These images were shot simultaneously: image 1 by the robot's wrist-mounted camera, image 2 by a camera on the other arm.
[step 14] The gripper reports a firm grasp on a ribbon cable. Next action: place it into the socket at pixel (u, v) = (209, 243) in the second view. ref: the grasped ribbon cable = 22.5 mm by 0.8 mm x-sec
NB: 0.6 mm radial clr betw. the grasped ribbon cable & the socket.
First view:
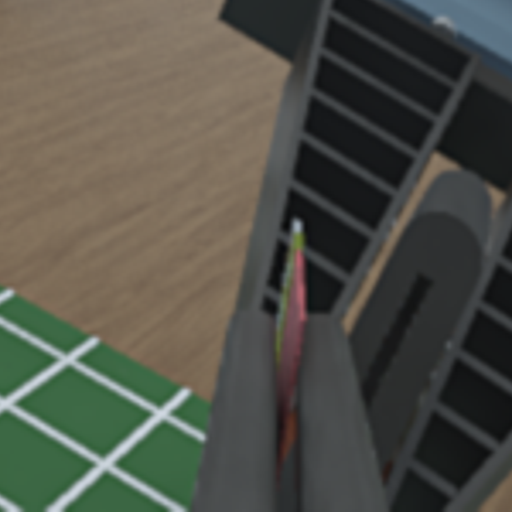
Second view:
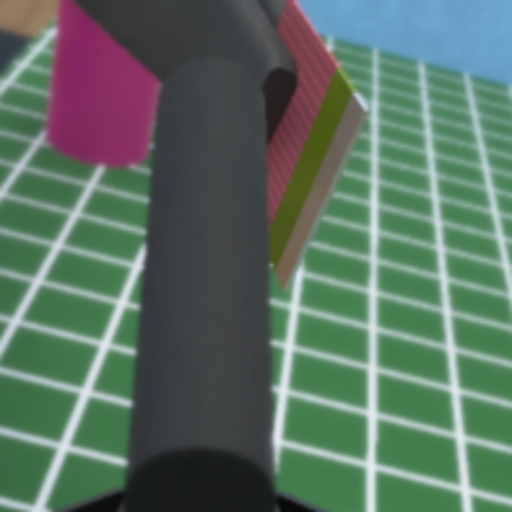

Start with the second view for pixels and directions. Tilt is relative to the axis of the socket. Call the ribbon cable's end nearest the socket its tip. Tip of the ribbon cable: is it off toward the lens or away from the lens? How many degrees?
Toward the lens, 2°

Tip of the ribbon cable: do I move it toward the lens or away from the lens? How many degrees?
Away from the lens, 2°

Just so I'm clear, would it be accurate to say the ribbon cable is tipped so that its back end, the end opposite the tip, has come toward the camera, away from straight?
No

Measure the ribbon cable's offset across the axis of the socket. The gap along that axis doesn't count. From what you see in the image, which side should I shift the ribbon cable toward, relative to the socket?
The left

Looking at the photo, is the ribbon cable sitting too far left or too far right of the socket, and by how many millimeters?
Too far right, 13 mm

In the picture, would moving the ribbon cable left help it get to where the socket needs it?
Yes

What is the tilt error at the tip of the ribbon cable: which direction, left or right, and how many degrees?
Right, 14°
